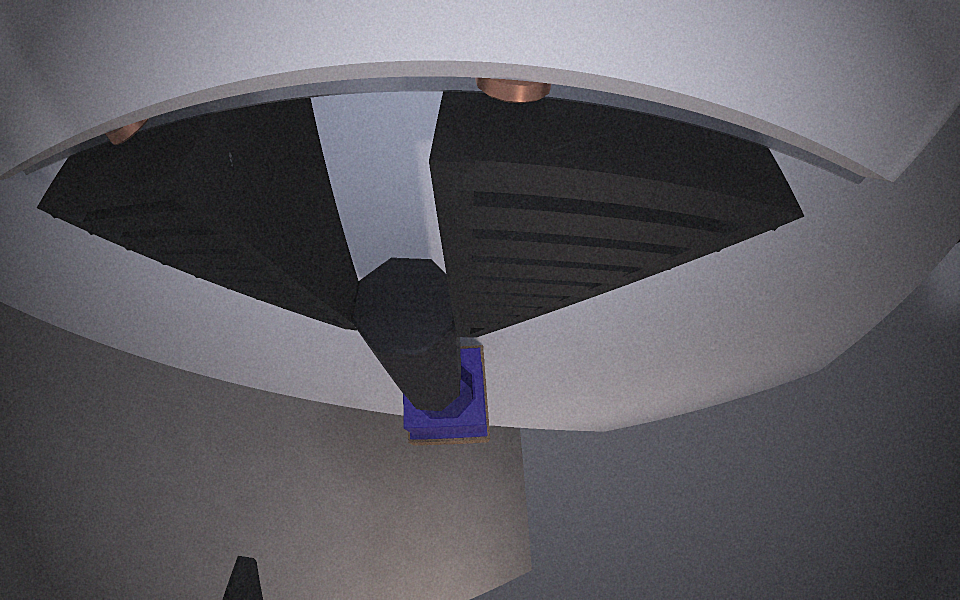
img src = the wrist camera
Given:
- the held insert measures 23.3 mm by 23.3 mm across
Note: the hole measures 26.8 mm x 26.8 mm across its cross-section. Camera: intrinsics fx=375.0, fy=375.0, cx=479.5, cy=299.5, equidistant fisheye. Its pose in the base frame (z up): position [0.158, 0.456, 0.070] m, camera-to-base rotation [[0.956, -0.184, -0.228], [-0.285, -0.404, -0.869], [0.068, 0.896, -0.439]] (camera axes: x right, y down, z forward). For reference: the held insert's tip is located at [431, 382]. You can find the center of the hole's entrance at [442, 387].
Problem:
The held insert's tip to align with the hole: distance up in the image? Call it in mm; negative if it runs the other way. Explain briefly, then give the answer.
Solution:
Tip at [431, 382], hole at [442, 387]
Gap along the axis ≈ 19.2 mm
Pushed straight in, it lands at [435, 392]
Its miss has a component of 5.2 px down in the image
Scale that way ≈ 2.16 px/mm
Offset = 5.2 / 2.16 = 2.4 mm
Answer: +2.4

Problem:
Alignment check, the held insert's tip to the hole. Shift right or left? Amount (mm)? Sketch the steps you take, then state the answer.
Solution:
Tip at [431, 382], hole at [442, 387]
Gap along the axis ≈ 19.2 mm
Pushed straight in, it lands at [435, 392]
Its miss has a component of 7.0 px left
Scale that way ≈ 2.22 px/mm
Offset = 7.0 / 2.22 = 3.2 mm
Answer: 3.2 mm right

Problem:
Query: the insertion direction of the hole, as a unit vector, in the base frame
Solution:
[-0.31, -0.95, 0.00]

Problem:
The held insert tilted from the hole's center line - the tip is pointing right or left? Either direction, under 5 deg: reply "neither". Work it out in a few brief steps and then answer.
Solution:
Tip at [431, 382]
50 mm back along its center line: [416, 339]
If it were straight, that would be at [414, 339]
The difference has a component of 1.9 px right
At about 3.58 px/mm, that's 1.9 / 3.58 = 0.5 mm
Its tail end leans asin(0.5 / 50) = 1° that way, so its tip points left
Answer: neither

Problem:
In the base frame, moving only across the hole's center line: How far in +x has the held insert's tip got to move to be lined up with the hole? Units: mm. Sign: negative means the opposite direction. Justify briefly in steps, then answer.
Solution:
Move right ≈ 3.2 mm, along [0.95, -0.31, 0.07]
Move down in the image ≈ -2.4 mm, along [-0.06, 0.02, 1.00]
x: 3.2 × 0.95 + -2.4 × -0.06 = 3.2 mm
Answer: +3.2

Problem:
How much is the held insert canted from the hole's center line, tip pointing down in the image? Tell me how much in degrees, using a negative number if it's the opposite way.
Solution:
0
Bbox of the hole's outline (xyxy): [413, 358, 473, 416]
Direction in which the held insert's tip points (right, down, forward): [-0.04, 0.44, 0.90]
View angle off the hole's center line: 13 deg
